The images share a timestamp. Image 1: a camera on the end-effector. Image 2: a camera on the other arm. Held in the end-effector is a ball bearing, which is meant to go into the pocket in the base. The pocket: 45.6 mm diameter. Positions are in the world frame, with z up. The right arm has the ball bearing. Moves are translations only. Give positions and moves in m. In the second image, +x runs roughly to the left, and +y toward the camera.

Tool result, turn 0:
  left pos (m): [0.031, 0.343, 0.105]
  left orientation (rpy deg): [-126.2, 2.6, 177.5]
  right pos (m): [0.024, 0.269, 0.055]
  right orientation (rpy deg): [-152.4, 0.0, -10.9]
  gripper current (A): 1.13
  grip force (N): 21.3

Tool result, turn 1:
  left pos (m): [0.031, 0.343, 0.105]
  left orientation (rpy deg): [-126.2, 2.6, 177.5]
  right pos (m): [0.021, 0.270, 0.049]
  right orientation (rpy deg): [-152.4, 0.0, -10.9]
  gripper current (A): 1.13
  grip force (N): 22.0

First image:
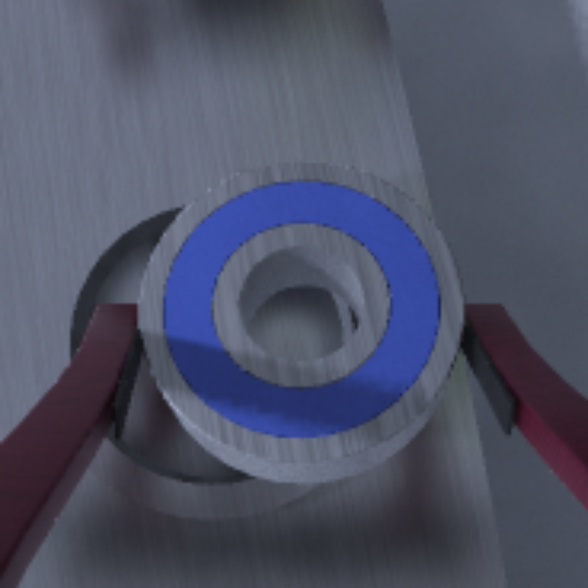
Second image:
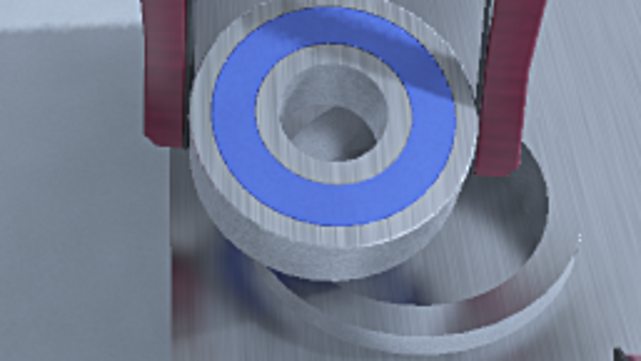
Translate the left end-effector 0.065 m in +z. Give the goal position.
[0.031, 0.343, 0.170]
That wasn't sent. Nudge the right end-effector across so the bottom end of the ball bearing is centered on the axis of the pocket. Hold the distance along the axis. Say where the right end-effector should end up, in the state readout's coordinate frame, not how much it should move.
[0.007, 0.272, 0.049]
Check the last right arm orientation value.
[-152.4, 0.0, -10.9]
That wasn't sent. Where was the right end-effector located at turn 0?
[0.024, 0.269, 0.055]
